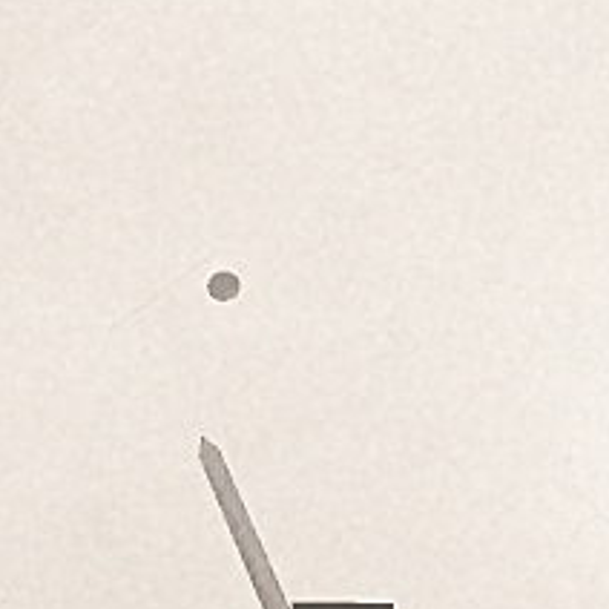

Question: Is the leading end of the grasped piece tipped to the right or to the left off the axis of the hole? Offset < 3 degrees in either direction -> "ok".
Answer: left

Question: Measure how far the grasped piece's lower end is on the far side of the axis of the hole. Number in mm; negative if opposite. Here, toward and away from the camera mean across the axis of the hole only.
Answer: -1

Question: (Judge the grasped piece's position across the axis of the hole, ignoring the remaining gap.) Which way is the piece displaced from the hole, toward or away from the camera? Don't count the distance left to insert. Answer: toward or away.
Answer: toward

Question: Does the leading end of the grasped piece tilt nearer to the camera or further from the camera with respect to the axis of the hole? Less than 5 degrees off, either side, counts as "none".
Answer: none

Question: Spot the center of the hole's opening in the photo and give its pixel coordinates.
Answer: [223, 286]

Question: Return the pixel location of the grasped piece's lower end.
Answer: [202, 438]

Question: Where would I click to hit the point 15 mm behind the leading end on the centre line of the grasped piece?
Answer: [236, 516]

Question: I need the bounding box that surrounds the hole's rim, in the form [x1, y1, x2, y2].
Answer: [207, 271, 240, 301]

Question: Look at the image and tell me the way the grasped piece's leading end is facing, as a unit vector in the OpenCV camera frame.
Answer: [-0.24, -0.43, 0.87]

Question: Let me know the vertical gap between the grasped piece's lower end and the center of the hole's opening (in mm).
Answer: 37

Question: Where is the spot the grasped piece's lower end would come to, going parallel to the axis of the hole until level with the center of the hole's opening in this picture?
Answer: [181, 282]

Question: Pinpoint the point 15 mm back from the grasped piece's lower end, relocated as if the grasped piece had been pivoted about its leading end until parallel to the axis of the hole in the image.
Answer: [213, 517]
